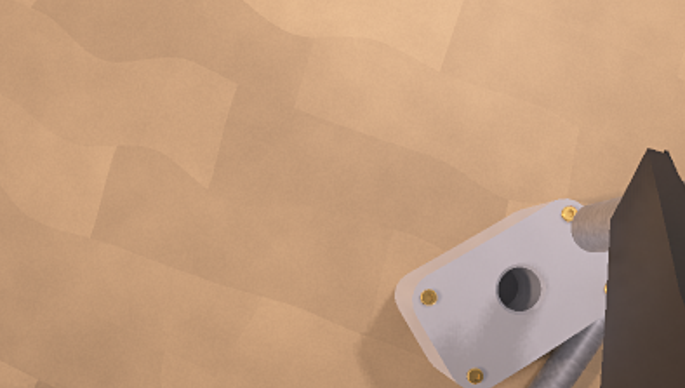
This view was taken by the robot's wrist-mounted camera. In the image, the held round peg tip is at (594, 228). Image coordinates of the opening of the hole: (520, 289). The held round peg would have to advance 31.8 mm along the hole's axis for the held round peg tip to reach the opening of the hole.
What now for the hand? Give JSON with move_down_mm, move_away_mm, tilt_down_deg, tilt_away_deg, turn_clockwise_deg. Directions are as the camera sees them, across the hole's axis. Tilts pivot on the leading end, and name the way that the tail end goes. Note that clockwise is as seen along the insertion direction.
{"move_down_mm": 15.5, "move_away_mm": -10.2, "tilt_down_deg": 0, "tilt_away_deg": 0, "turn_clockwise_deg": 0}
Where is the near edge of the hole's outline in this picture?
(498, 290)
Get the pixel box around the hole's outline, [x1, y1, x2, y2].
[499, 267, 542, 311]
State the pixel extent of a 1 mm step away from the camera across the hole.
3.4
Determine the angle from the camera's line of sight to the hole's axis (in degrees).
16 deg
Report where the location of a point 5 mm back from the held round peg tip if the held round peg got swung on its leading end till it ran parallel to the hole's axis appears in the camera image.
(601, 227)
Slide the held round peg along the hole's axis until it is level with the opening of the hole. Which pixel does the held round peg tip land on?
(553, 234)
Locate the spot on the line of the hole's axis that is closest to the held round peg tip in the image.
(557, 292)
